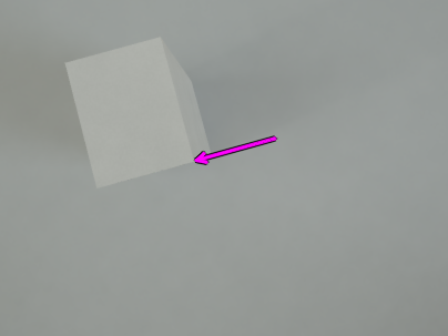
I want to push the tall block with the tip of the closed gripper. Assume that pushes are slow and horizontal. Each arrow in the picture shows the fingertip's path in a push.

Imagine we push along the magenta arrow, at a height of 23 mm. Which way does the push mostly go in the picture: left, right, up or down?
left

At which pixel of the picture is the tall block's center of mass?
(156, 121)

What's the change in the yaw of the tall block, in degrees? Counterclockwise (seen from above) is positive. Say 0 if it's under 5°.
-16
